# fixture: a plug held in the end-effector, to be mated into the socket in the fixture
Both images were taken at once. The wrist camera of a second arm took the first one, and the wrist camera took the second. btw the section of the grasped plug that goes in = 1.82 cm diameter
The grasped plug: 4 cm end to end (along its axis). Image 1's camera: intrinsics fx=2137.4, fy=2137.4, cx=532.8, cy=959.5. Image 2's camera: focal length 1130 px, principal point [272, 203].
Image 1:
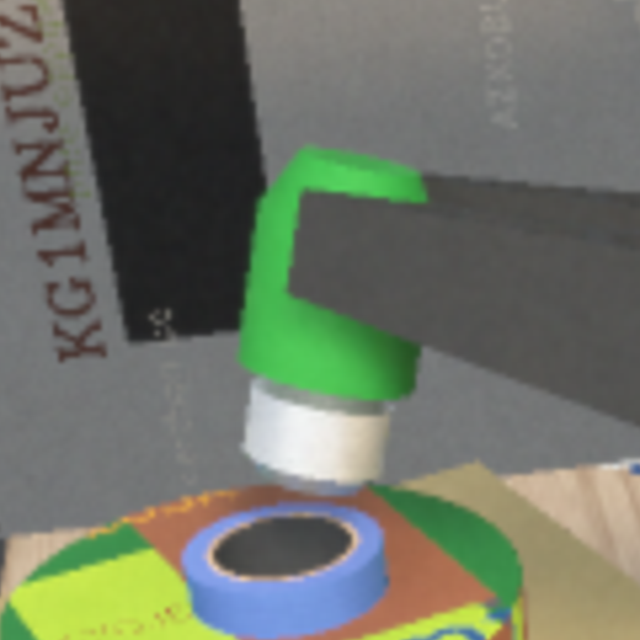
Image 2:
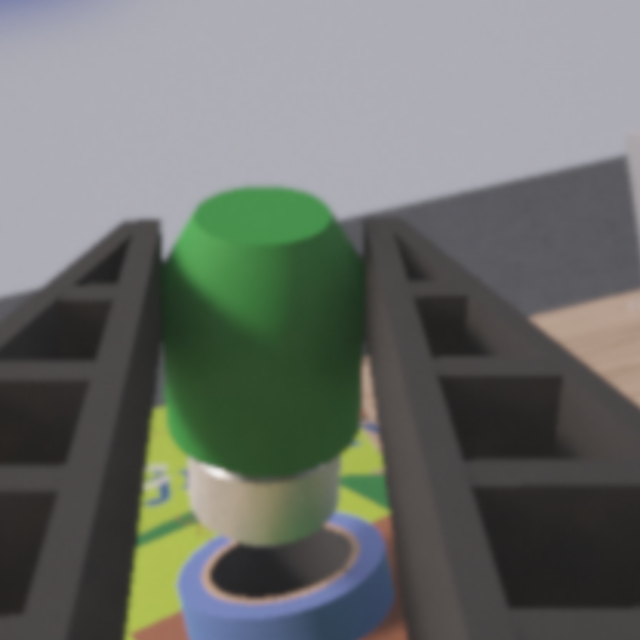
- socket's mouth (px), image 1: [282, 546]
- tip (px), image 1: [309, 480]
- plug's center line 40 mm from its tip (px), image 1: [359, 163]
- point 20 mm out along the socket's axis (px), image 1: [260, 404]
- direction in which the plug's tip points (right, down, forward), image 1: [-0.20, 0.88, 0.44]
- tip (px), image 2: [265, 510]
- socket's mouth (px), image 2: [280, 560]
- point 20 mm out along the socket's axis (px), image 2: [249, 413]
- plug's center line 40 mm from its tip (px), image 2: [262, 214]
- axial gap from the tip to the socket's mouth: 0.0092 m
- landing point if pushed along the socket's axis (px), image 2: [280, 579]
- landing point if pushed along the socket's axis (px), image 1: [319, 545]
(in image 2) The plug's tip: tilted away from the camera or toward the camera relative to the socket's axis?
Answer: away
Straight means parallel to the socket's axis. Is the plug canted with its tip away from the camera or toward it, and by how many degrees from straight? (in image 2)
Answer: Tip away from the camera, 17°
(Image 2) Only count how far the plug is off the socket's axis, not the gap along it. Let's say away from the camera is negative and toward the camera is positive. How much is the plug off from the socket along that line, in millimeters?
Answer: +4.9 mm
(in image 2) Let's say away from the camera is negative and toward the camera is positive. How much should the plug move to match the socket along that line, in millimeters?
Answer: -4.9 mm
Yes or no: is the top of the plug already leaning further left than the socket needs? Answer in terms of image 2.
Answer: no
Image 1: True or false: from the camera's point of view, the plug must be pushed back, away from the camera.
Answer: True
